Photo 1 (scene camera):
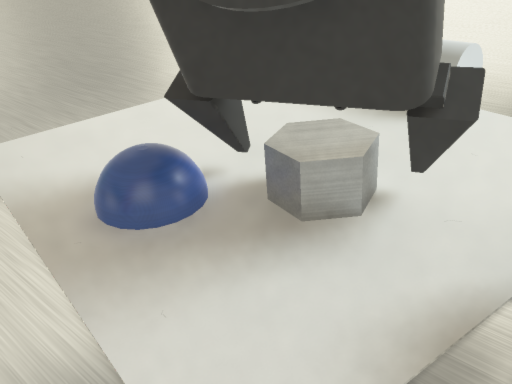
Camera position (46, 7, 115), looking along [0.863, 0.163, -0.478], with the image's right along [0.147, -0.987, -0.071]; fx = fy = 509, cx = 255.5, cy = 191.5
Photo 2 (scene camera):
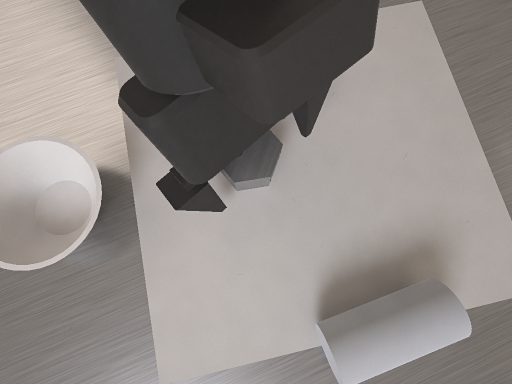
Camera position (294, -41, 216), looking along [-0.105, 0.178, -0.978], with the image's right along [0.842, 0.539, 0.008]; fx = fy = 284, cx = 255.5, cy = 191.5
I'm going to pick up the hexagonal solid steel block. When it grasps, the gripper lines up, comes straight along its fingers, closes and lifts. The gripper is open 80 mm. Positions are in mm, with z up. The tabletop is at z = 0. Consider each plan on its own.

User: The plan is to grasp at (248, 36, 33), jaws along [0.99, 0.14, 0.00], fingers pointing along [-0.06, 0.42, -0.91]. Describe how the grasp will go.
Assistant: The fingers miss it, and close on air.

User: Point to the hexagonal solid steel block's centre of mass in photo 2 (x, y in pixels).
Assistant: (248, 156)

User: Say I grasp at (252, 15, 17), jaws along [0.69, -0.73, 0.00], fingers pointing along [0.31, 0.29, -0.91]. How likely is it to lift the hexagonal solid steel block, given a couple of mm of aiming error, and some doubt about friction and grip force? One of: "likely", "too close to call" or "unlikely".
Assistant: likely

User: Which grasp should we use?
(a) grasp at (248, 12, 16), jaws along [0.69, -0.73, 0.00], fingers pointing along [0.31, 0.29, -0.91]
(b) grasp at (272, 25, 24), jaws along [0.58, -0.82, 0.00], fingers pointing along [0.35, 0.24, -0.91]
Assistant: (a)

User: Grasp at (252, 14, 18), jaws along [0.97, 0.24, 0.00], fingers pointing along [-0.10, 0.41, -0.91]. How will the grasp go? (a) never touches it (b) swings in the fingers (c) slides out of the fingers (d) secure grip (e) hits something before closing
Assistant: d

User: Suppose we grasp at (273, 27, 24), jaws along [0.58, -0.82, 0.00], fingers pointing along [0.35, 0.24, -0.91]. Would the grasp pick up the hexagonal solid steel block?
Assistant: No

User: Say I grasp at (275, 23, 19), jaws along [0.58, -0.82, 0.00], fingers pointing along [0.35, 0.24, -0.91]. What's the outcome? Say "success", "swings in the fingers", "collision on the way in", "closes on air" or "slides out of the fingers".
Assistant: slides out of the fingers

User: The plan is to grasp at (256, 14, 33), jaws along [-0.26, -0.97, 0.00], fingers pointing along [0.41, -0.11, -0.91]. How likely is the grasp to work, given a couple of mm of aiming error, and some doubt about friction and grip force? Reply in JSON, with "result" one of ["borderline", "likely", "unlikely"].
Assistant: {"result": "unlikely"}
